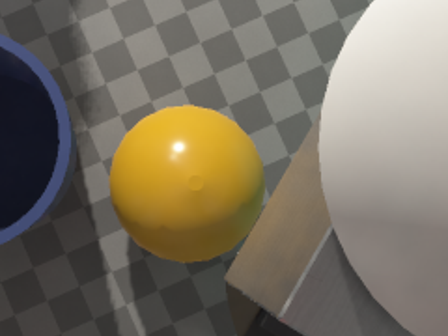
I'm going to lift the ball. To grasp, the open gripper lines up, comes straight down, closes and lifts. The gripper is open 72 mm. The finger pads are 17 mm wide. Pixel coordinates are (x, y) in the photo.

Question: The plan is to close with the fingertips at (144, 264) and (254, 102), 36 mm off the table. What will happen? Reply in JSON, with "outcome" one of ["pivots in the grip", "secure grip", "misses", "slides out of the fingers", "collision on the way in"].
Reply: {"outcome": "secure grip"}
